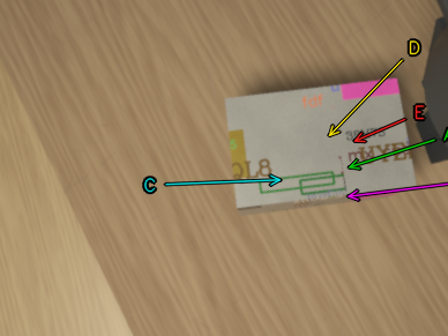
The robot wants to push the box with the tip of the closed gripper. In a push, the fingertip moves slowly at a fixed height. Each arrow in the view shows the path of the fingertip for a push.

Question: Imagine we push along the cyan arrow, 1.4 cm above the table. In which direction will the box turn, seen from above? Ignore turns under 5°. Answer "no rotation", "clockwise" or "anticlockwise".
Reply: anticlockwise
